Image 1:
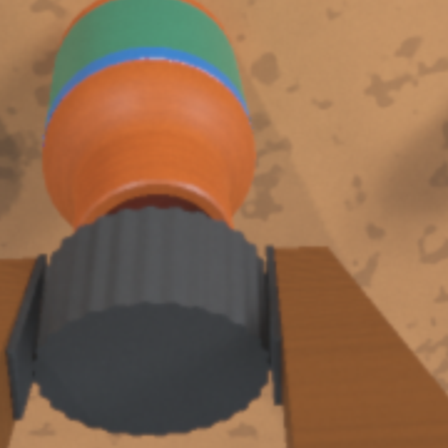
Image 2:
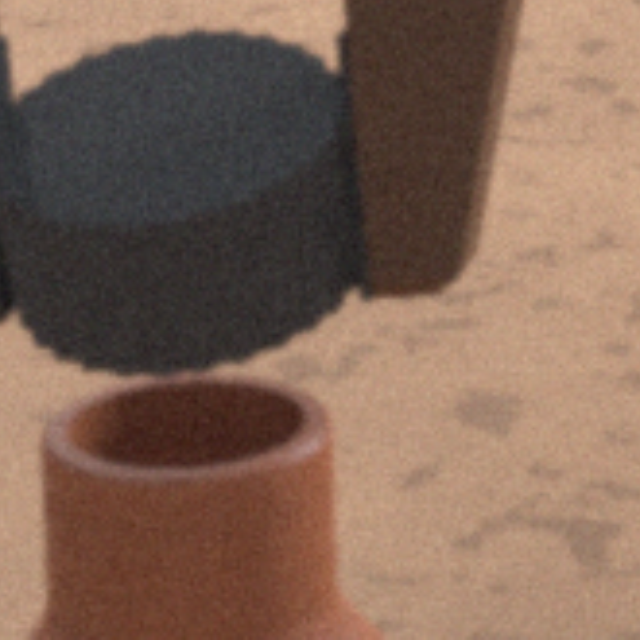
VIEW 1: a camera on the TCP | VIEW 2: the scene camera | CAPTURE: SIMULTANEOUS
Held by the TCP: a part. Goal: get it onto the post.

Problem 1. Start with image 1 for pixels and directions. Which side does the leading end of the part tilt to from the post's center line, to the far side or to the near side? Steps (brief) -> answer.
If it were straight, the part would be seen about 37° from end-on
It's seen about 52° from end-on
Its rear end leans 52 - 37 = 15° to the far side, so its leading end points to the near side
Answer: near side
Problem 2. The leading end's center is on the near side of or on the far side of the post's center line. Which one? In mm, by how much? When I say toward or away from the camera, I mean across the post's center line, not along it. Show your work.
Image 1: leading end at (157, 280), post at (155, 250)
Image 2: leading end at (195, 272), post at (187, 424)
Let g be the gap along the axis, d the offset away from image 1's camera, and s the offset to the right in image 1
s ≈ 0.2 mm
In image 1 it looks 4.0 mm out along the axis: 0.57 g + 0.82 d = 4.0
In image 2 it looks 12.7 mm out along the axis: 0.93 g - 0.36 d - 0.09 s = 12.7
Solving: g = 12.3 mm, d = -3.6 mm
Answer: near side, 3.6 mm
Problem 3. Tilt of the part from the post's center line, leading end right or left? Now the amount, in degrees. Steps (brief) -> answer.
Leading end at (157, 280)
10 mm back along its center line: (154, 341)
If it were straight, that would be at (160, 327)
The difference has a component of 6.1 px left
At about 7.82 px/mm, that's 6.1 / 7.82 = 0.8 mm
Its rear end leans asin(0.8 / 10) = 5° that way, so its leading end points right
Answer: right, 5°
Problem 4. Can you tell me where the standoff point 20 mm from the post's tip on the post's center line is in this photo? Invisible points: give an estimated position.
(159, 338)
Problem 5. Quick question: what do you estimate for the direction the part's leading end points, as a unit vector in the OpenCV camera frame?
[-0.08, -0.65, 0.76]
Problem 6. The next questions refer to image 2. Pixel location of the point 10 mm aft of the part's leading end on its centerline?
(175, 174)
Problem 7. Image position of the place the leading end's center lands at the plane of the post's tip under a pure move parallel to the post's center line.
(199, 408)
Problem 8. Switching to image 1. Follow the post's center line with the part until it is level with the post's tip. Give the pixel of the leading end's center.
(155, 230)
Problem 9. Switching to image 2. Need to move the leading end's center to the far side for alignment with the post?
no
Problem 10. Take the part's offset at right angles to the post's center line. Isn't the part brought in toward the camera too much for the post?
No
